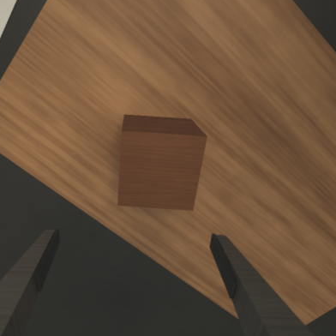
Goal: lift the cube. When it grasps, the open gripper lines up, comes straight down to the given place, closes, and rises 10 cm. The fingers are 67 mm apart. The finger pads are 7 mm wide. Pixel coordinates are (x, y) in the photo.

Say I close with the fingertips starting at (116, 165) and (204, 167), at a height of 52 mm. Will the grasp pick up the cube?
Yes.
